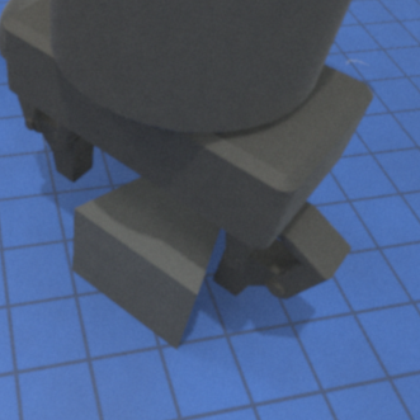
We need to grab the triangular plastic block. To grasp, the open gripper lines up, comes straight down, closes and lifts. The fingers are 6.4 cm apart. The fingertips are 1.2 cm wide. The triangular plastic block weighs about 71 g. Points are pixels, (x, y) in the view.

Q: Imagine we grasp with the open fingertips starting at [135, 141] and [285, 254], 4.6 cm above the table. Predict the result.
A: The fingers miss it, and close on air.
